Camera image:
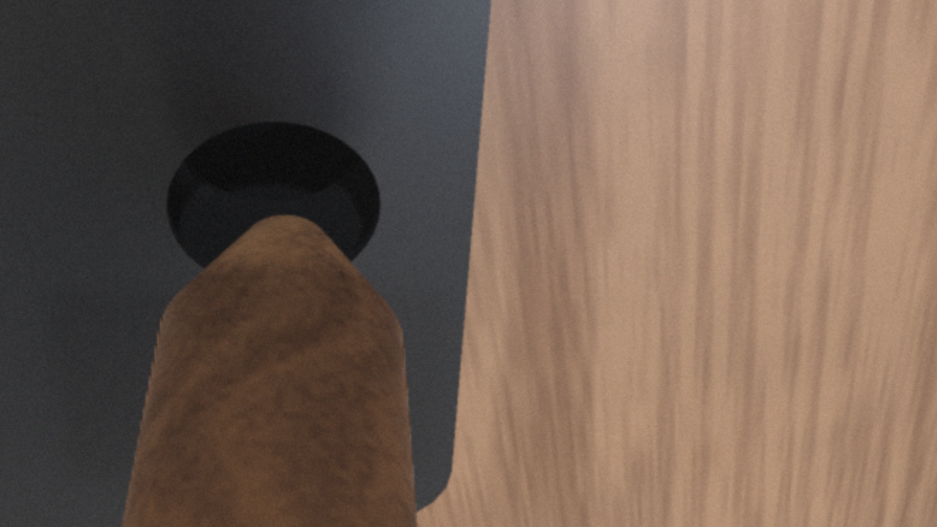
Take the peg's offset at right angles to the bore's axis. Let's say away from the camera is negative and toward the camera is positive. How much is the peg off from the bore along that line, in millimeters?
+0.8 mm

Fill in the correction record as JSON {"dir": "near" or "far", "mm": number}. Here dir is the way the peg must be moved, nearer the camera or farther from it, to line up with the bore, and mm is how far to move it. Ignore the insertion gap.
{"dir": "far", "mm": 0.8}

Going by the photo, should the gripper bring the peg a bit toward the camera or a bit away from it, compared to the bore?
A bit away from the camera, 0.8 mm.

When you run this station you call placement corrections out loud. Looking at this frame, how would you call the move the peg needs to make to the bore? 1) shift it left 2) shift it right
1

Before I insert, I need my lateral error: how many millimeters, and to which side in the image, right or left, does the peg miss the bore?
1.7 mm, right

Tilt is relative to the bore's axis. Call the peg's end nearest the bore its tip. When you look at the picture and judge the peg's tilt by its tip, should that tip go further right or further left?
The tip should go further left.
